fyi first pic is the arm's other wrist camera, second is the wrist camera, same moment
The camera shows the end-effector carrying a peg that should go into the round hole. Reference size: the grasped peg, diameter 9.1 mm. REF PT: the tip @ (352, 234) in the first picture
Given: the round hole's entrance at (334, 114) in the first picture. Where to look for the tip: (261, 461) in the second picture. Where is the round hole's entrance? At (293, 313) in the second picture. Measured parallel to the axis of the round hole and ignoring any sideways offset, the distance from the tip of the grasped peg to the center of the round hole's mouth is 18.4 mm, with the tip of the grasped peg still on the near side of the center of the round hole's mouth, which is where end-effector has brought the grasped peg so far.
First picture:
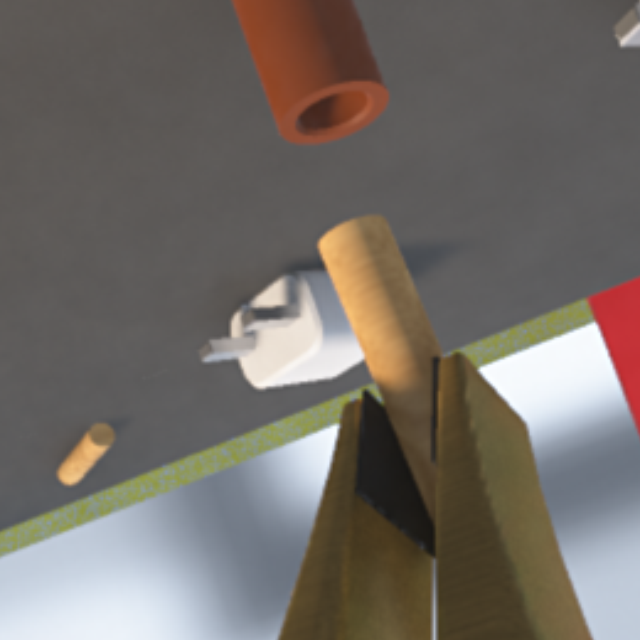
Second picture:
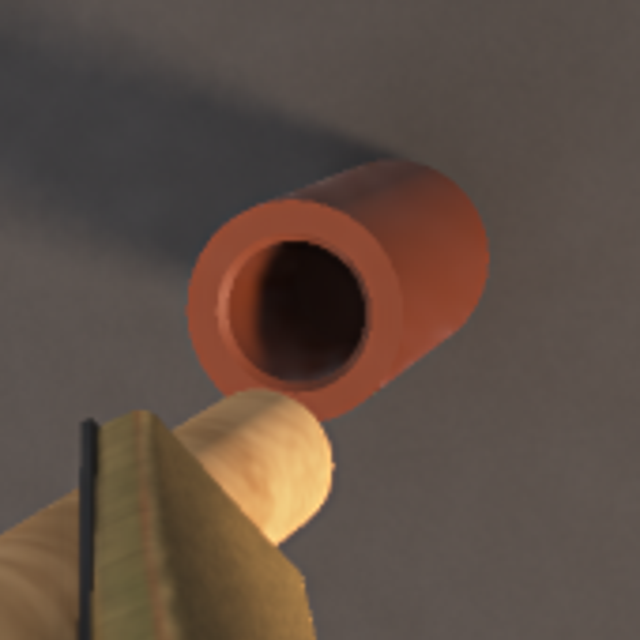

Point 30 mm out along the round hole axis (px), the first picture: (410, 322)
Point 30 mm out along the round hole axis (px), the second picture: (150, 393)
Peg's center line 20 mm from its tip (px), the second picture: (140, 547)
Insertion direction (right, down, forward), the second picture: [0.34, -0.28, 0.90]
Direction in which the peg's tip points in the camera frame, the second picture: [0.38, -0.30, 0.87]
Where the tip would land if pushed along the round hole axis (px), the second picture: (338, 405)
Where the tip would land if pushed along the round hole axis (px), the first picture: (304, 101)
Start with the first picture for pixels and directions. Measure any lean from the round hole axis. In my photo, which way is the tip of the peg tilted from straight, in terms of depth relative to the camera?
Away from the camera
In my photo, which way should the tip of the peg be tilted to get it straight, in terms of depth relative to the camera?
Toward the camera
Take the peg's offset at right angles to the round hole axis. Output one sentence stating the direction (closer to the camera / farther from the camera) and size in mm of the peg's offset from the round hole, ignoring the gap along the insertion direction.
The peg is 6.3 mm closer to the camera.
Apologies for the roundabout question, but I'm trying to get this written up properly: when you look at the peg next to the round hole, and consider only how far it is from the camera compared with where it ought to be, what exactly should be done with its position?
Move it farther from the camera
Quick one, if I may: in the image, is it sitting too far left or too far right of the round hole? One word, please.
left
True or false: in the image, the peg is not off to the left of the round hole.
False
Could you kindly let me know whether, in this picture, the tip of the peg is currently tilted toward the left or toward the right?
The tip is tilted toward the left.
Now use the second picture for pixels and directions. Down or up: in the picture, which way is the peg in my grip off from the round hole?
down
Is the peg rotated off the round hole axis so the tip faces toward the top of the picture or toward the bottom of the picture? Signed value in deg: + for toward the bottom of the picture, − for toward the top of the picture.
-1.6
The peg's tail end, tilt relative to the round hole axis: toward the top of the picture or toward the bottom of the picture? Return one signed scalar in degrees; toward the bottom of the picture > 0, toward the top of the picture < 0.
+1.6
